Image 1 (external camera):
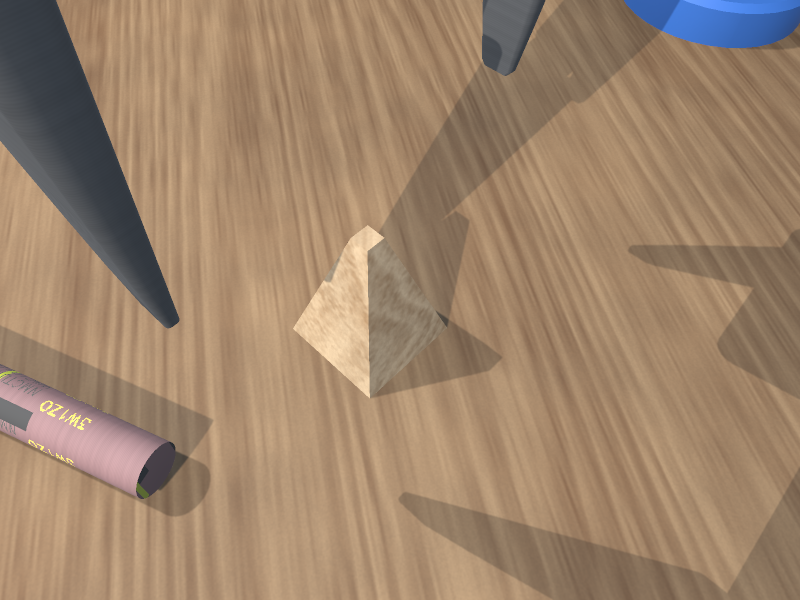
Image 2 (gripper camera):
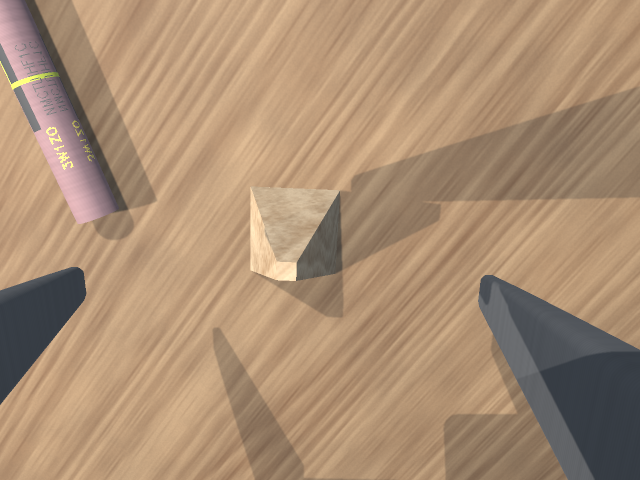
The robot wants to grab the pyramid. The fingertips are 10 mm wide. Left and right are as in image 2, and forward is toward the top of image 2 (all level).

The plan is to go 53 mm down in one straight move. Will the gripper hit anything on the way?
No.
